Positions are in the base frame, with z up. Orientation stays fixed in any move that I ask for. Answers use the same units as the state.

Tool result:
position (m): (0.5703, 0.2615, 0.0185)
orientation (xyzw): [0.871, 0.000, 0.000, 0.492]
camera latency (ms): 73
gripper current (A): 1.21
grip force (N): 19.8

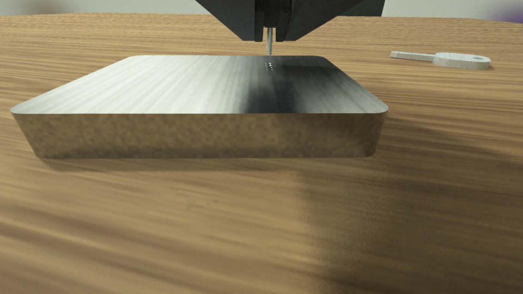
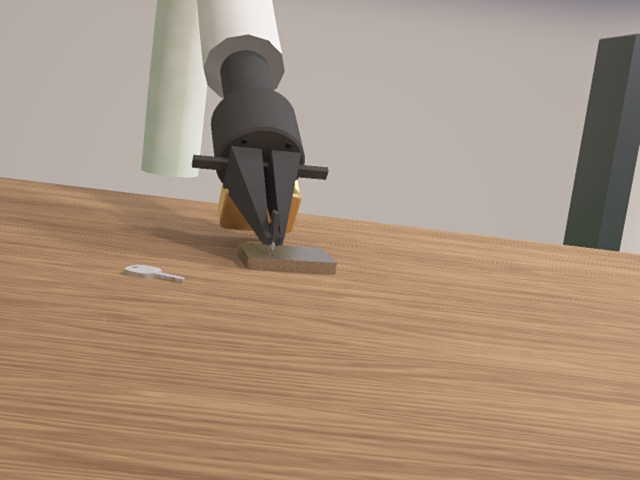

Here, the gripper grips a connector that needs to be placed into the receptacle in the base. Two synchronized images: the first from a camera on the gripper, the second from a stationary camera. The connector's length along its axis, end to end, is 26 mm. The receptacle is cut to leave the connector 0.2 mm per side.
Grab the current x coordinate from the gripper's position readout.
0.5703 m
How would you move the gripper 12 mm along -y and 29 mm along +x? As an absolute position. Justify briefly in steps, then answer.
Now at (0.5703, 0.2615, 0.0185)
Move by (0.0290, -0.0120, 0.0000)
x: 0.5703 + 0.0290 = 0.5993
y: 0.2615 - 0.0120 = 0.2495
z: 0.0185 + 0.0000 = 0.0185
=> (0.5993, 0.2495, 0.0185)
